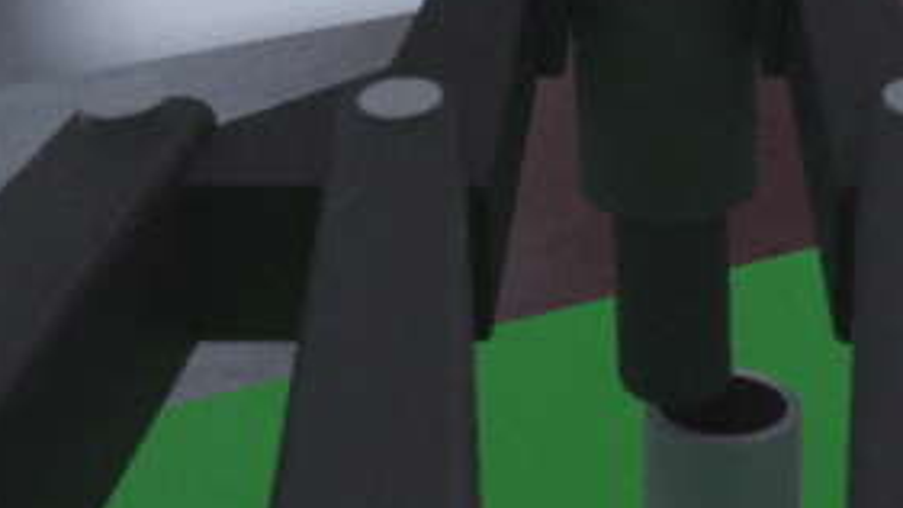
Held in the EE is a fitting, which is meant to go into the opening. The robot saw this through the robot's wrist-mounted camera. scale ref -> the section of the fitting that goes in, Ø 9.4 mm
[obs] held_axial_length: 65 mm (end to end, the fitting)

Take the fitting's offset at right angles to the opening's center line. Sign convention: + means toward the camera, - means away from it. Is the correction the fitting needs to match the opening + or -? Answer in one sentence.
The correction is -.
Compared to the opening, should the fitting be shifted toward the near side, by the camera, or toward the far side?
Toward the far side, 2.3 mm.
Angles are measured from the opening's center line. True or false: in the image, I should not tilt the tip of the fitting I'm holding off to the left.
False
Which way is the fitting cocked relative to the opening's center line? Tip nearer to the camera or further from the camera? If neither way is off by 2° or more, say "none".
Further
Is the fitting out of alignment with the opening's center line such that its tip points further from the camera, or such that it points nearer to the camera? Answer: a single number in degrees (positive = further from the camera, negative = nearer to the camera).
6.5
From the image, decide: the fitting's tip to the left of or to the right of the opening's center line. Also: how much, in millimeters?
4.0 mm left
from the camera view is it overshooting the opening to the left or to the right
to the left
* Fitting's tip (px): [675, 374]
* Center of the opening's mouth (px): [722, 403]
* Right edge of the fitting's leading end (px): [729, 374]
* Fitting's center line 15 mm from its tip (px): [669, 201]
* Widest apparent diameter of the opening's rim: 128 px
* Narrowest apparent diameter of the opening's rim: 61 px
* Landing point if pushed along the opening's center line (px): [674, 415]
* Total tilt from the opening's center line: 6.8°
